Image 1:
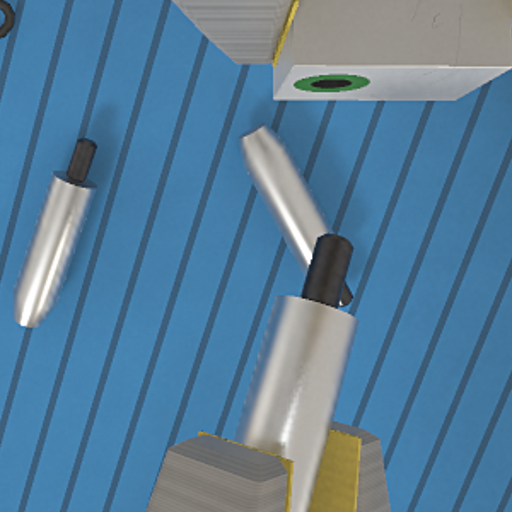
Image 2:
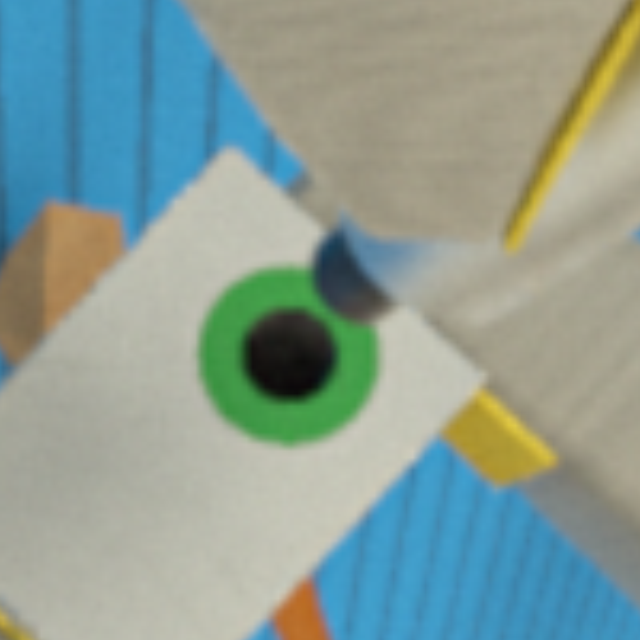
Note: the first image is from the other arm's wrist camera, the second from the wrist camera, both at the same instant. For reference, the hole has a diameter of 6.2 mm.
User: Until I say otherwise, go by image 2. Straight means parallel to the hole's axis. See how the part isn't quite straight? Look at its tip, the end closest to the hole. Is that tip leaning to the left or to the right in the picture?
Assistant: Left
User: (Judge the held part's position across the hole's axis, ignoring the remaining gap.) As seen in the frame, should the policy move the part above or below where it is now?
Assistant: Above
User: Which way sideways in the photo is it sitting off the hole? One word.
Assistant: right
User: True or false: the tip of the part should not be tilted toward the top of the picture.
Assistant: False
